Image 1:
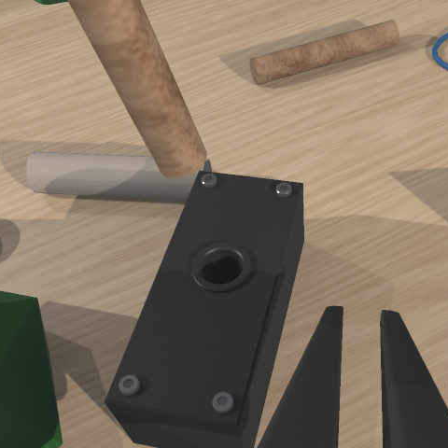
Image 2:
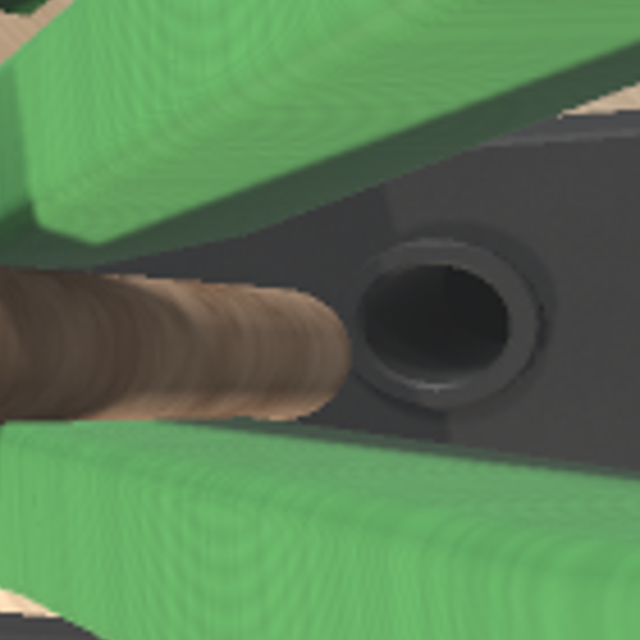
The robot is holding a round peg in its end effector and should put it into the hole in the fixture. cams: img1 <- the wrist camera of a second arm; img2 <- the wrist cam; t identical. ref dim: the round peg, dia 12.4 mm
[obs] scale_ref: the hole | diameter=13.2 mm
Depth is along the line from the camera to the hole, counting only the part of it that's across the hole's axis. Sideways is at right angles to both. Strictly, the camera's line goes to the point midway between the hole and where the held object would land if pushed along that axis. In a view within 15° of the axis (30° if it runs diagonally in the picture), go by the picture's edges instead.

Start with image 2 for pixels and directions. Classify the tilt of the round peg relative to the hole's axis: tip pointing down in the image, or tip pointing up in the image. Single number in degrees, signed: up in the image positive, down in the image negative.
-10
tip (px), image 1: (182, 160)
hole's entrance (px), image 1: (221, 265)
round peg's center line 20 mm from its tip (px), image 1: (150, 93)
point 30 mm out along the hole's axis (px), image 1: (206, 197)
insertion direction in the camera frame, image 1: [0.05, 0.58, 0.82]
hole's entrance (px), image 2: (432, 325)
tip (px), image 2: (273, 354)
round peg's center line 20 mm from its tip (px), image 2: (178, 351)
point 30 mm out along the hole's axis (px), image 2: (331, 372)
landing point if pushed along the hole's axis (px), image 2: (426, 289)
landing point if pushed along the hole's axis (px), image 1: (208, 264)
